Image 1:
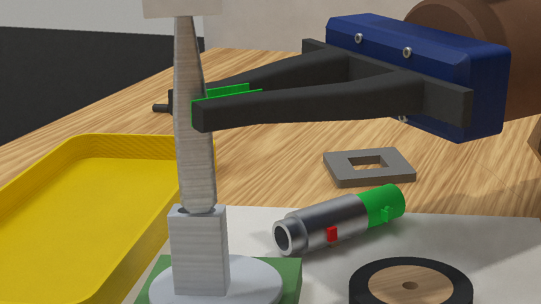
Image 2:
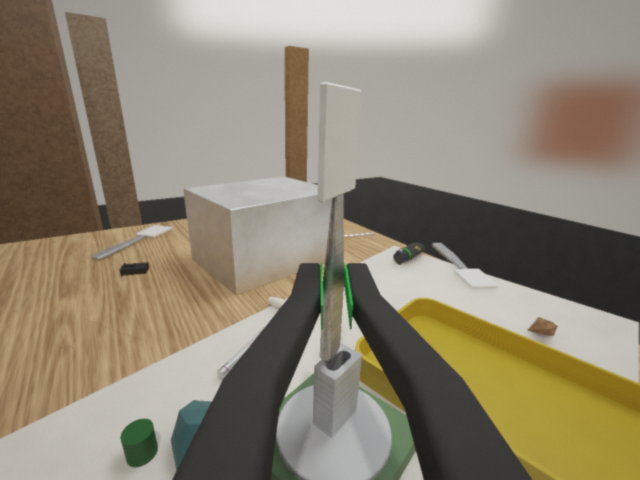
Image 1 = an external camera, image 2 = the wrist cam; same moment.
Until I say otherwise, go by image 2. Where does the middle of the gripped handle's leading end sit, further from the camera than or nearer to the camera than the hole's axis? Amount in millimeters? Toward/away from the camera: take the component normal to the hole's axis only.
Further, 0.4 mm
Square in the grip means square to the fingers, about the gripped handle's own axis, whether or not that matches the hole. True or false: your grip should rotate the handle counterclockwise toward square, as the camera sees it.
True
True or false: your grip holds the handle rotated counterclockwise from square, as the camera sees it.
False
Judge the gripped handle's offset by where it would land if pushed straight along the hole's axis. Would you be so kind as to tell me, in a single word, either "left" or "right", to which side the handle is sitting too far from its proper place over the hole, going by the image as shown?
left
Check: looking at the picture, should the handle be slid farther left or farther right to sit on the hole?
Farther right
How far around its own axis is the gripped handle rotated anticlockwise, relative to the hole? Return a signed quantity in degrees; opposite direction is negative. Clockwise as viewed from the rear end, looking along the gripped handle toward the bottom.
+11
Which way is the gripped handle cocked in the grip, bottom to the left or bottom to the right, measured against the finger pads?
Left
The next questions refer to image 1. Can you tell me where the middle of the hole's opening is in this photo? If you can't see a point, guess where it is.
(196, 210)
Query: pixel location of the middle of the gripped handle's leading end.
(199, 211)
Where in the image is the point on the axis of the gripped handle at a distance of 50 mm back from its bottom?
(190, 96)
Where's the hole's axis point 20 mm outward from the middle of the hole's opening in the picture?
(193, 166)
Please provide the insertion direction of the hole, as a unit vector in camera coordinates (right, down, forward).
[0.04, 0.94, 0.34]
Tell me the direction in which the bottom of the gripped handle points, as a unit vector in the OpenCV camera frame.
[0.04, 0.94, 0.35]
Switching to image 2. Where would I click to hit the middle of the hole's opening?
(338, 360)
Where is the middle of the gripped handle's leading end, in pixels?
(329, 357)
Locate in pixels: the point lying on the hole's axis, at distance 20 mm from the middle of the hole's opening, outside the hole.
(340, 326)
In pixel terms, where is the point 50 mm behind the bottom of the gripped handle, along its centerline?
(334, 265)
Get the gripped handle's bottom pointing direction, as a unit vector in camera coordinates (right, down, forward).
[-0.03, 0.93, 0.35]
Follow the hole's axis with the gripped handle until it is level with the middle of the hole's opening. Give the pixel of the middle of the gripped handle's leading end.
(329, 359)
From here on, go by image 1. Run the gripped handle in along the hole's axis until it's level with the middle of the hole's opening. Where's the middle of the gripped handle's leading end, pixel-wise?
(199, 214)
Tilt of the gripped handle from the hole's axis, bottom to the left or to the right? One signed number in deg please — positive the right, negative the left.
0
